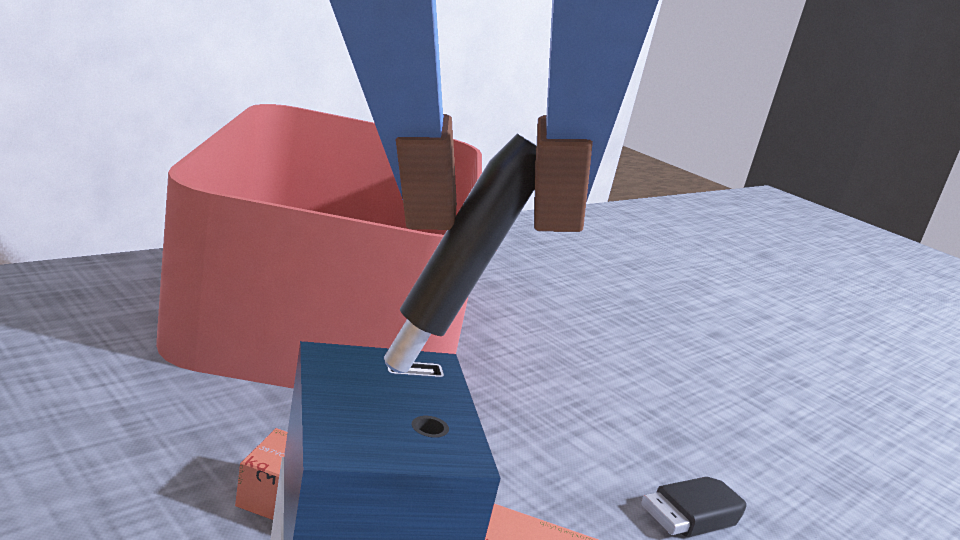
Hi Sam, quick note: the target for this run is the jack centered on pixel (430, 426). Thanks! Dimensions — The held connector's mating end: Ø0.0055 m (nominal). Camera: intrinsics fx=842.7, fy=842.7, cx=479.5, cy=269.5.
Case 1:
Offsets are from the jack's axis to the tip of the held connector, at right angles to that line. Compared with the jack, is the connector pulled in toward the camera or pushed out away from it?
Pulled in
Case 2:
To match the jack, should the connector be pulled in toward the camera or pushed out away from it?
Pushed out
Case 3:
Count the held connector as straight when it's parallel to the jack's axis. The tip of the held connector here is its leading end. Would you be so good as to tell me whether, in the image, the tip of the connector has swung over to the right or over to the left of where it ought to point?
It has swung 20° over to the left.
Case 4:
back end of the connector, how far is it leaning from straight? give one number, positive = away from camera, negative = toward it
+9°
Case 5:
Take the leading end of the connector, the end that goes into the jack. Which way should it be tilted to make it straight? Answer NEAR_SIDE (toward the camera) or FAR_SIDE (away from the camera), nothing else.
FAR_SIDE
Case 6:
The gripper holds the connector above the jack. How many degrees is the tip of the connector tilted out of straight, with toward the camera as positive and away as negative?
+9°
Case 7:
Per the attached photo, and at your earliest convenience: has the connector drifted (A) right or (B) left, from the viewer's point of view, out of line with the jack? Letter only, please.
B
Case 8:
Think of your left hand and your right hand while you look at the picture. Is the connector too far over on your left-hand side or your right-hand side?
It's too far over on the left-hand side.
